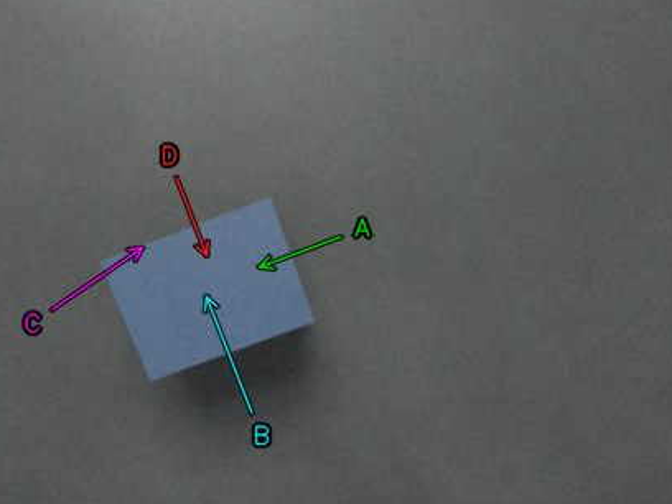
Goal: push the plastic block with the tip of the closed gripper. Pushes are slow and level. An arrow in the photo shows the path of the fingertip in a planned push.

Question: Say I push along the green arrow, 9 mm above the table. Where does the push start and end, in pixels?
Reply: From (341, 236) to (259, 267)

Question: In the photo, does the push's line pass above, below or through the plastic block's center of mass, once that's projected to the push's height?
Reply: Through it

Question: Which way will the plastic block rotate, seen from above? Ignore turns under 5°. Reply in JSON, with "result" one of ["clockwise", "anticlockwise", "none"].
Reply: {"result": "none"}
